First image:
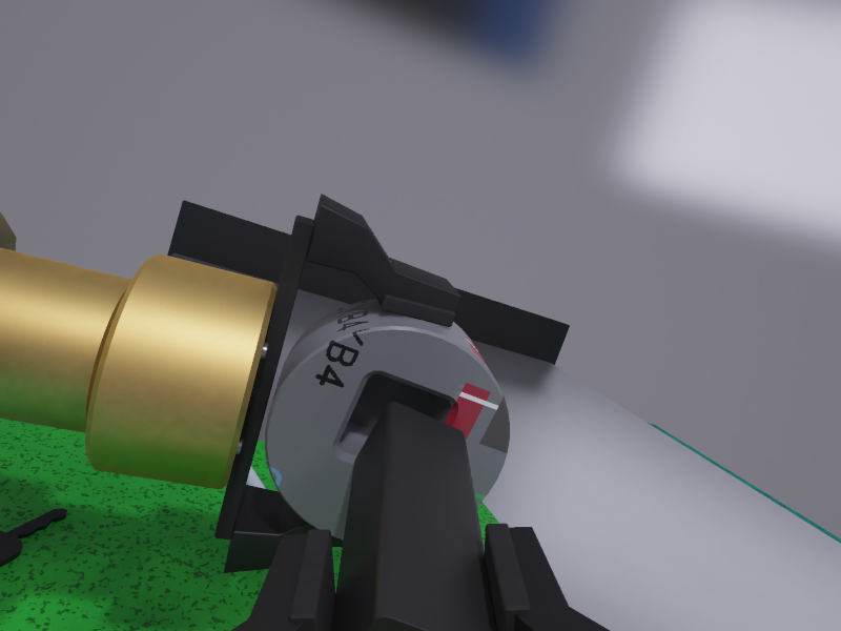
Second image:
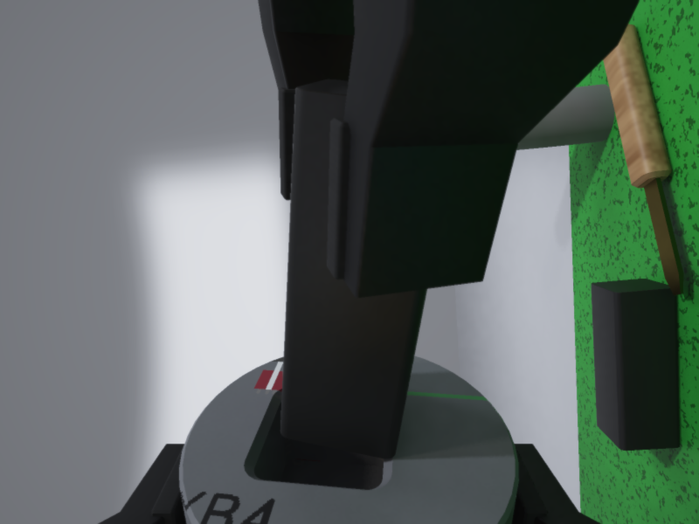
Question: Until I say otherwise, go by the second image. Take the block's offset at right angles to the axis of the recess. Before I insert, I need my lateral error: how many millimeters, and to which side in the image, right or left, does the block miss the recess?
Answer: 5.1 mm, right
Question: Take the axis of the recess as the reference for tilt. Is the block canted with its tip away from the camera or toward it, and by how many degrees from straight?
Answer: Tip away from the camera, 4.2°
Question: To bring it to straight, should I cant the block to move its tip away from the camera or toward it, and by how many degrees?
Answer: Tip toward the camera, 4.2°
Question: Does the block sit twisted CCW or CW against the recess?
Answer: It sits twisted 2.8° CW.
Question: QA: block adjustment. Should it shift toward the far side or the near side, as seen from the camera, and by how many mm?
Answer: Near side, 5.5 mm
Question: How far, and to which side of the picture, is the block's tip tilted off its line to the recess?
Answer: 5.8° to the left
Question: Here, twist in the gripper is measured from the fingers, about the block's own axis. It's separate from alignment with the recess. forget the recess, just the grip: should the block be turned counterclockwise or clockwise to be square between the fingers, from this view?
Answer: counterclockwise
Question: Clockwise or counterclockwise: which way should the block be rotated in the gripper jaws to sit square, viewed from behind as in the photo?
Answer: Counterclockwise
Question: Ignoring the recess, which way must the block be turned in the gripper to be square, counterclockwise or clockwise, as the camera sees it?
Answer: It must be turned counterclockwise in the gripper.
